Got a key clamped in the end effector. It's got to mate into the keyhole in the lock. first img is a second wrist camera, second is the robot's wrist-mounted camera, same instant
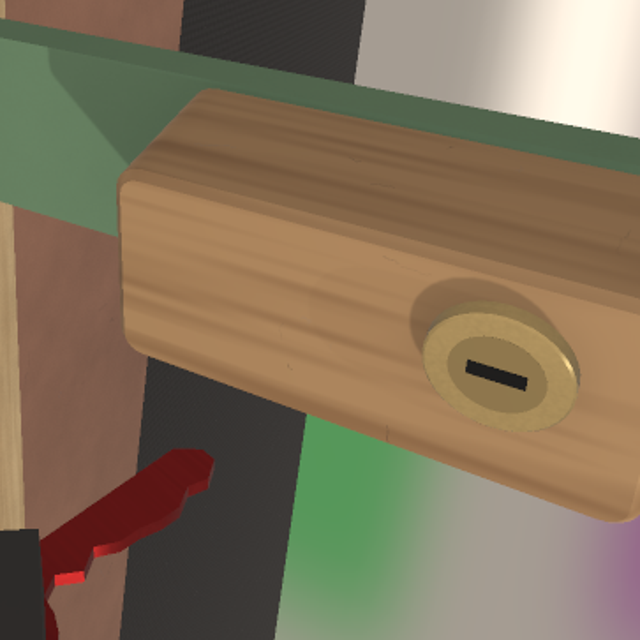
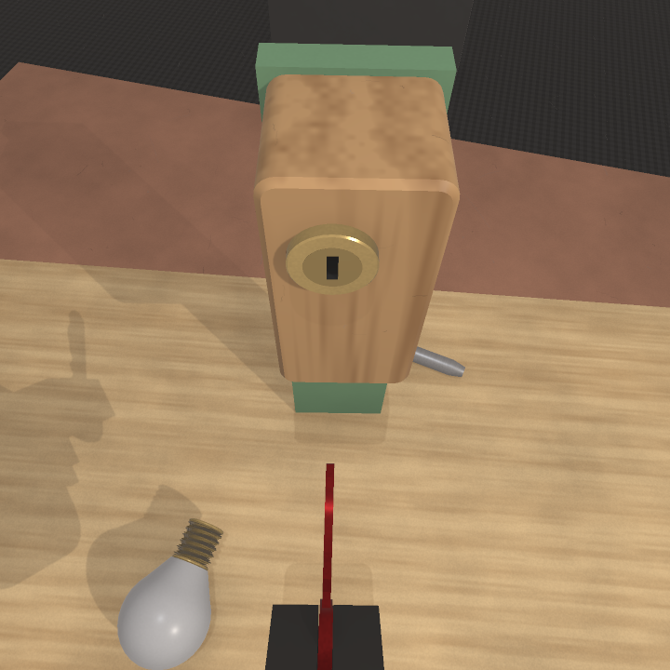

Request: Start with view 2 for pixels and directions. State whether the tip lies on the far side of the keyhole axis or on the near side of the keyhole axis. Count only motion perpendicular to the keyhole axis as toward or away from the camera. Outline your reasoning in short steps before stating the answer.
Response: View 2: tip at [330, 463], keyhole at [332, 268]
View 1: tip at [208, 459], keyhole at [496, 375]
Let g be the gap along the axis, d the offset away from view 2's camera, and s the offset to the right in view 2
s ≈ 0.1 mm
In view 2 it looks 46.5 mm out along the axis: 0.78 g + 0.63 d = 46.5
In view 1 it looks -30.7 mm across the axis (right is positive): -1.0 d + 0.08 s = -30.7
Solving: g = 34.8 mm, d = 30.7 mm
Answer: far side
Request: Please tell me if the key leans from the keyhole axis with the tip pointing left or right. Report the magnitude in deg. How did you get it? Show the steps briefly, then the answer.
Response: Tip at [330, 463]
30 mm back along its center line: [326, 598]
If it were straight, that would be at [328, 603]
The difference has a component of 2.0 px left
At about 4.56 px/mm, that's 2.0 / 4.56 = 0.4 mm
Its rear end leans asin(0.4 / 30) = 1° that way, so its tip points right
Answer: 1° right
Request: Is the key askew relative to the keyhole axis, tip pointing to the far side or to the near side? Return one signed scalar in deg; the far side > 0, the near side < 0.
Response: -21
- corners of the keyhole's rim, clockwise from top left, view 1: [467, 358], [528, 377], [525, 391], [465, 372]
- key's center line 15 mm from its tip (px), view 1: [127, 516]
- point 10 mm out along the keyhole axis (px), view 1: [483, 419]
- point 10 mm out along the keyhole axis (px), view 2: [331, 304]
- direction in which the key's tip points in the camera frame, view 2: [0.03, -0.98, 0.19]
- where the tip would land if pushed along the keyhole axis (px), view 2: [331, 339]
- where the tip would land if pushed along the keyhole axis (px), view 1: [291, 312]
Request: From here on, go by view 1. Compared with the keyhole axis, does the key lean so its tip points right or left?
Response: right
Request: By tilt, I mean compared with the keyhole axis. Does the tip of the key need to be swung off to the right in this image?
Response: No.
